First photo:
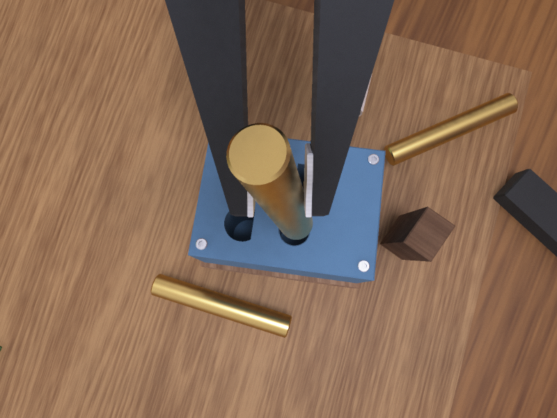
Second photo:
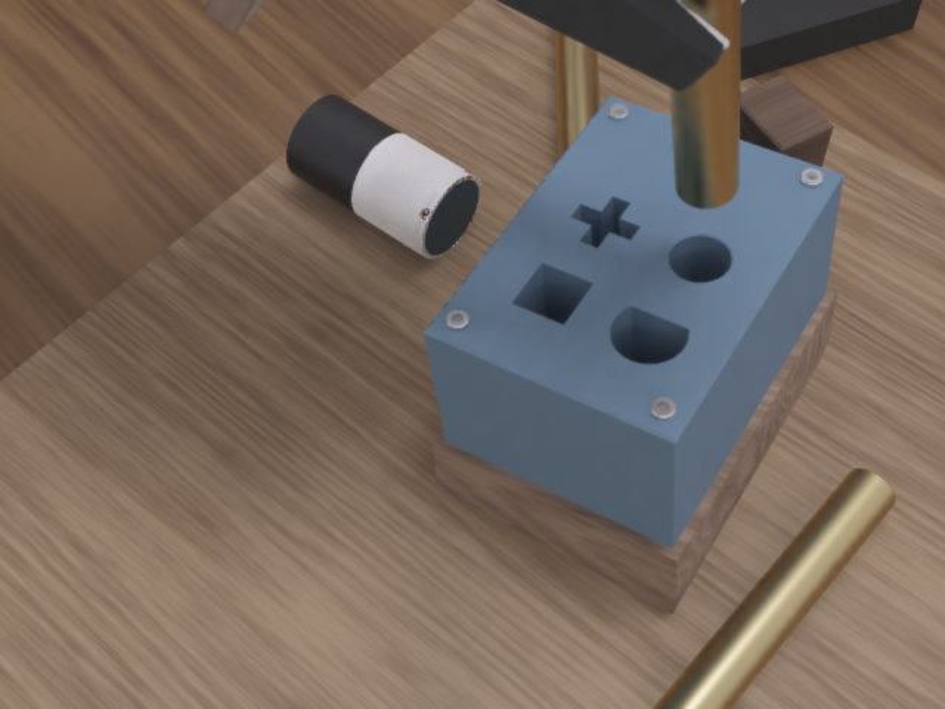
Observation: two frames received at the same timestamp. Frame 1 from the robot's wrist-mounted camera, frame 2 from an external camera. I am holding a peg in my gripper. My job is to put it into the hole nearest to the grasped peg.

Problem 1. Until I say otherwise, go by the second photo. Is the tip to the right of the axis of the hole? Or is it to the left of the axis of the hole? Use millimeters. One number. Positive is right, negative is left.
1

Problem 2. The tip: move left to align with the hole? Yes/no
yes

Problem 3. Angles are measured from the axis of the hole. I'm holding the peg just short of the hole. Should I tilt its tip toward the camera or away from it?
Toward the camera.
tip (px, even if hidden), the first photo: (296, 223)
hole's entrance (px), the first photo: (294, 230)
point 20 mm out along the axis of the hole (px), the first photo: (296, 222)
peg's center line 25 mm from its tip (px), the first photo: (289, 210)
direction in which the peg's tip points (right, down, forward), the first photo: [0.13, 0.21, 0.97]
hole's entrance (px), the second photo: (700, 257)
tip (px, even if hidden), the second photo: (707, 185)
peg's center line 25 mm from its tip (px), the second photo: (705, 105)
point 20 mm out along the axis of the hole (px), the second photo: (702, 193)
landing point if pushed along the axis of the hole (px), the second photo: (703, 258)
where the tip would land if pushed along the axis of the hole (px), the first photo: (294, 232)
